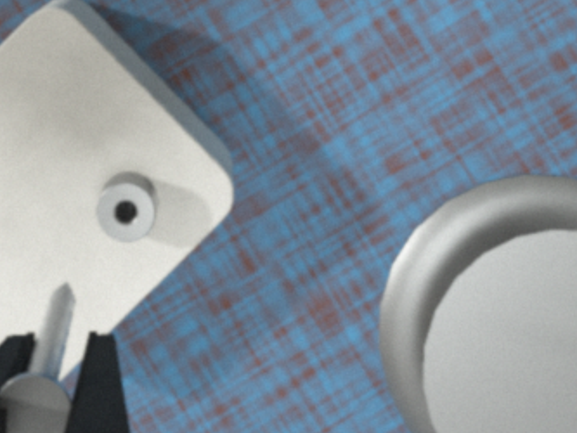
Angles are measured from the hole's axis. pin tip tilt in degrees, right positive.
-3

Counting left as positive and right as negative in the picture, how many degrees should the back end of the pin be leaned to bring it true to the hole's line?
3°

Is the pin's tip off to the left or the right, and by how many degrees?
The left, 3°

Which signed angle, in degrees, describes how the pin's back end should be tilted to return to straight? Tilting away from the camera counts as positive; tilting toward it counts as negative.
+5°

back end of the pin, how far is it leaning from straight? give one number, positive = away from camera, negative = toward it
-5°

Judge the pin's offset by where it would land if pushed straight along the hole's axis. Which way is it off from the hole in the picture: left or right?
Left
